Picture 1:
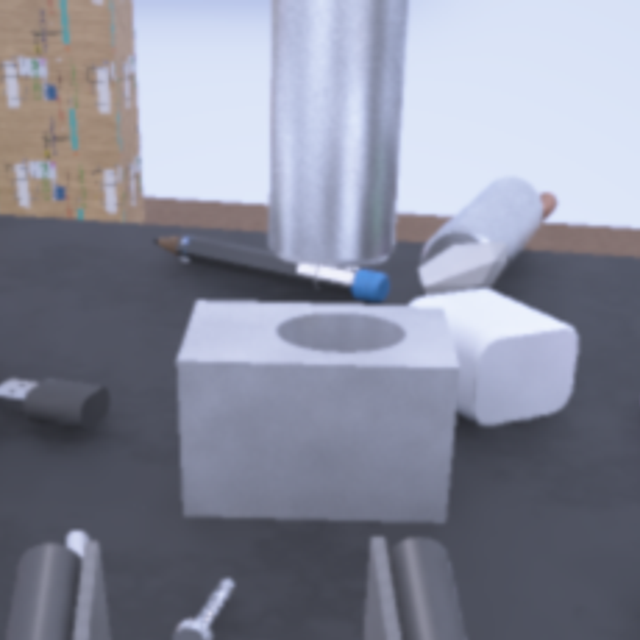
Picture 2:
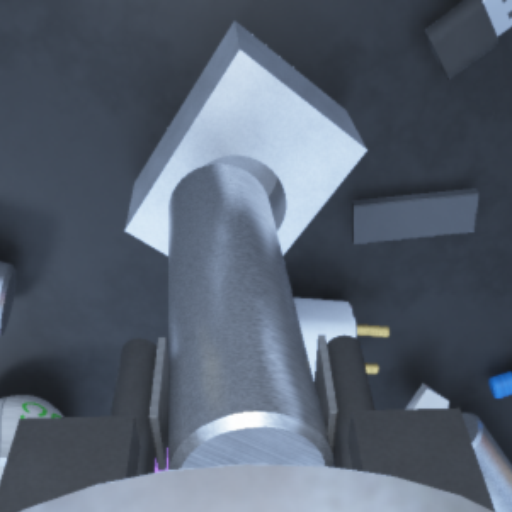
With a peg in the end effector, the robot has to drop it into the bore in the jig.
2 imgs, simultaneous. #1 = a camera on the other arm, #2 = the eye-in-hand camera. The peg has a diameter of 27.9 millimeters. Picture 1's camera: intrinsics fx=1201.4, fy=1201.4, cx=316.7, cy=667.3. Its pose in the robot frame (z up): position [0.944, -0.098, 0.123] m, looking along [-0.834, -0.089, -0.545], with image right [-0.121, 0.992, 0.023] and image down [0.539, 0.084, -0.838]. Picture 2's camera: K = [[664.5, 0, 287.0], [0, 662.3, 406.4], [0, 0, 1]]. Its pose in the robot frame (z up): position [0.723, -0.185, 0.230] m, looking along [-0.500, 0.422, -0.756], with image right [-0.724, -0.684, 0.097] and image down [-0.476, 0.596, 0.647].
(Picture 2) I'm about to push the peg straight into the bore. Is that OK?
No. Swing the peg's rear end 2.2 degrees closer to the camera, pivoting on its tip. Shift the peg 4.9 mm right and 7.5 mm farther from the camera. Then guide it straight in.
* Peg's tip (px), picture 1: [331, 254]
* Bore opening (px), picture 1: [341, 331]
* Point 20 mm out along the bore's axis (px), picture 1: [343, 245]
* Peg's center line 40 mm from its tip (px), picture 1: [338, 54]
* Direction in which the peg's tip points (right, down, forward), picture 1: [-0.03, 0.86, 0.50]
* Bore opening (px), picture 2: [236, 206]
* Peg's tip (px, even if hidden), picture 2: [219, 211]
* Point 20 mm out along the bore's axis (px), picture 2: [238, 235]
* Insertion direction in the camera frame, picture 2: [-0.10, -0.65, 0.76]
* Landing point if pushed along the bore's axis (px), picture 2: [218, 183]
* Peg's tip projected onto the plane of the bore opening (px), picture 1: [328, 342]
